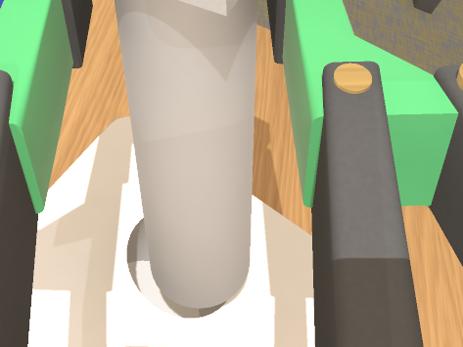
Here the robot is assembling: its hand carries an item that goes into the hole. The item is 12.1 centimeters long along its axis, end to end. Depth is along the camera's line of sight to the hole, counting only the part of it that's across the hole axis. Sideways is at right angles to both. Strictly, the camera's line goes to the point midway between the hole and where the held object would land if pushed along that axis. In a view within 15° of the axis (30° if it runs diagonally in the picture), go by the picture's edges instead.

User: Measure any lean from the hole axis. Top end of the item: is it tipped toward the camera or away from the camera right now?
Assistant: toward
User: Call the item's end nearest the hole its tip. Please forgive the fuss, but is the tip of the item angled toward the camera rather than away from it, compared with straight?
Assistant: No
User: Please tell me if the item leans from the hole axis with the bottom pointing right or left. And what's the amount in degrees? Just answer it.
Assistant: 18° right
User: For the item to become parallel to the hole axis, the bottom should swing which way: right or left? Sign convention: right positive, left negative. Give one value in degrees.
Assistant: -18
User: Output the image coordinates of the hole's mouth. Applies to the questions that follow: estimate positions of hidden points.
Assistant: [182, 260]
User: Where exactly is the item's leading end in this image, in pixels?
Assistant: [200, 262]
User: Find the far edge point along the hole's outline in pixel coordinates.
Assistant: [208, 221]
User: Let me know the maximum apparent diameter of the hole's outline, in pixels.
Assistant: 118
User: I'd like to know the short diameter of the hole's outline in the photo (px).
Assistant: 99
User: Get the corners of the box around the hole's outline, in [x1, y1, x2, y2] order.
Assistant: [126, 208, 235, 318]
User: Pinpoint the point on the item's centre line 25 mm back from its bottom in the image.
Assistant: [197, 207]
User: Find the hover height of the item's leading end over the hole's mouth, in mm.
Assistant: 4.1
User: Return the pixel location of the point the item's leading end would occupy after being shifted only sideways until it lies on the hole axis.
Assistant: [187, 251]
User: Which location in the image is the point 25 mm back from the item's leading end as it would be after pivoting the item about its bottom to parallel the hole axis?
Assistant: [236, 209]
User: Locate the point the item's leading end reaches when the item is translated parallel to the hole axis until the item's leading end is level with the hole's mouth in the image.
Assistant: [194, 271]
